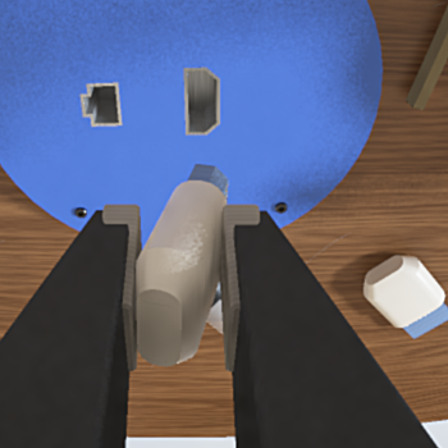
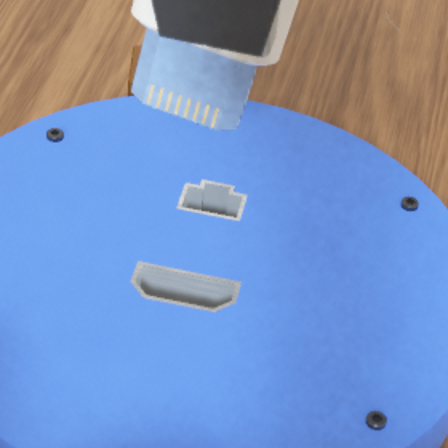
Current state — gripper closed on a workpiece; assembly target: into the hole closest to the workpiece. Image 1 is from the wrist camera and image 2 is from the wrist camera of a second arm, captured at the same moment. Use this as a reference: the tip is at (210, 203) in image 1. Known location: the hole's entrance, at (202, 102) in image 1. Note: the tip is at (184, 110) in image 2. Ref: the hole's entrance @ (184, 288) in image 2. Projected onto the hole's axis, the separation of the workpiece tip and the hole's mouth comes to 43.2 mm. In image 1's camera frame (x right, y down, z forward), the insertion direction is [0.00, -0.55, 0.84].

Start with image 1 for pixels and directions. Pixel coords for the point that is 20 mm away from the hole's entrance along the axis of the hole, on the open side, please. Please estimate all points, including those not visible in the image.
(204, 139)

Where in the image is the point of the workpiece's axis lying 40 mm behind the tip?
(166, 311)

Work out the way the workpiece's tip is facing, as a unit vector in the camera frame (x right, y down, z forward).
[0.23, -0.40, 0.89]

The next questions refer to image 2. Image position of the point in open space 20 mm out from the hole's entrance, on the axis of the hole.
(190, 212)

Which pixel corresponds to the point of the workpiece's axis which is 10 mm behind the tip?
(199, 56)

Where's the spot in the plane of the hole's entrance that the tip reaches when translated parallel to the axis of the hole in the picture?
(171, 288)

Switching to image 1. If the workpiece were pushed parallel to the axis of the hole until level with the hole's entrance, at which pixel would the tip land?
(204, 109)

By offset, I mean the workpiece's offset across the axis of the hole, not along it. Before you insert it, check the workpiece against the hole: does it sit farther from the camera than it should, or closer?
Farther

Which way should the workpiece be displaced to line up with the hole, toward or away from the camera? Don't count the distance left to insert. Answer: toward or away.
toward

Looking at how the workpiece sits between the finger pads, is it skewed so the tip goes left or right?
right

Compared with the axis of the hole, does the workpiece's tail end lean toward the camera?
yes

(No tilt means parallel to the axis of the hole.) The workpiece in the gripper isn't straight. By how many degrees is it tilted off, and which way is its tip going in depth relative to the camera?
10°, tip away from the camera

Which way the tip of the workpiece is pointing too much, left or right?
It points too much to the right.

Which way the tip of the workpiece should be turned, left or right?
It should be turned to the left.

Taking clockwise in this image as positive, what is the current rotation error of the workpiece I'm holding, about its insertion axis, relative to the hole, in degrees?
+2°
